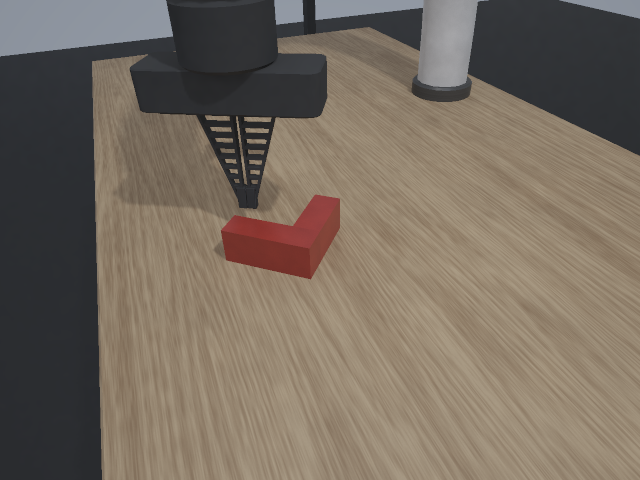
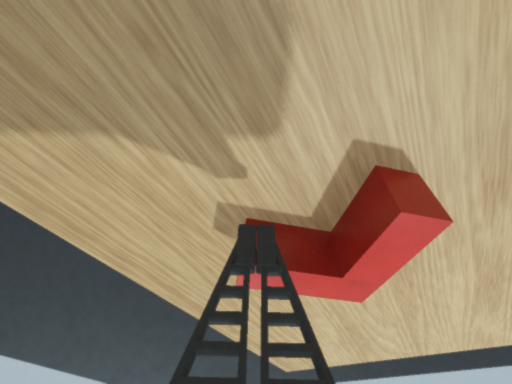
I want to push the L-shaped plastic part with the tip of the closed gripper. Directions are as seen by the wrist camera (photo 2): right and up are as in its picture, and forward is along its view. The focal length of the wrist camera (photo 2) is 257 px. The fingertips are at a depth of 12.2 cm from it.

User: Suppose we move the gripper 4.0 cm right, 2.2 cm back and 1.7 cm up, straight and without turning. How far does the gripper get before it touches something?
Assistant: All the way

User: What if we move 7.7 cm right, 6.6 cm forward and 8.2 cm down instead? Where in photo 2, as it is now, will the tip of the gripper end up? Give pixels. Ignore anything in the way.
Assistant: (361, 328)
